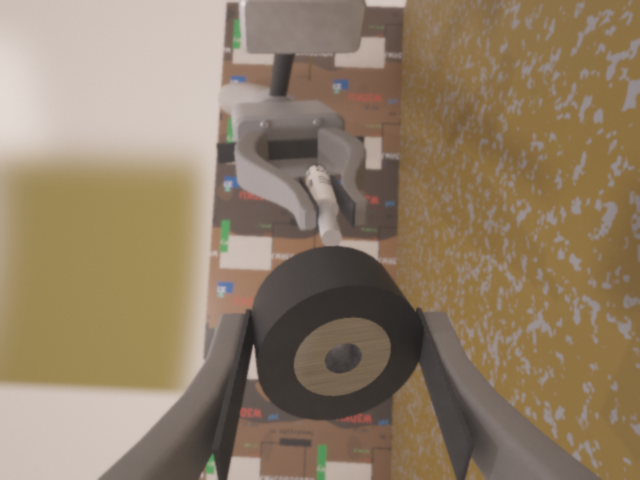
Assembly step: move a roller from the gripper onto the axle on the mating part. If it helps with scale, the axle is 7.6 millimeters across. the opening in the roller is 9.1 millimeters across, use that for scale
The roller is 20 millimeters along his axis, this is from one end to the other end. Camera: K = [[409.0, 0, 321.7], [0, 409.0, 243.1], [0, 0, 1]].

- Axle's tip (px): (331, 238)
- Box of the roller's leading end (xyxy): [251, 244, 393, 365]
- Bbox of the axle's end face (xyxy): [321, 229, 341, 247]
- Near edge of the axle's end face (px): (330, 229)
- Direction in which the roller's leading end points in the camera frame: [-0.21, -0.44, 0.87]
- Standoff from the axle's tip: 43 mm
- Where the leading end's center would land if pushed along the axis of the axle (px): (314, 239)
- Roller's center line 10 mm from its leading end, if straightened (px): (328, 332)
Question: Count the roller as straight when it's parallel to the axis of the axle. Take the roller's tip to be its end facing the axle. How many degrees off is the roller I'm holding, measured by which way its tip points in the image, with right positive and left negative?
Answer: -7°
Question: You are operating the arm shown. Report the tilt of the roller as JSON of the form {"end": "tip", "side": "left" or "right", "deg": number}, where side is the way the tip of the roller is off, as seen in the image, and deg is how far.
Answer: {"end": "tip", "side": "left", "deg": 7}
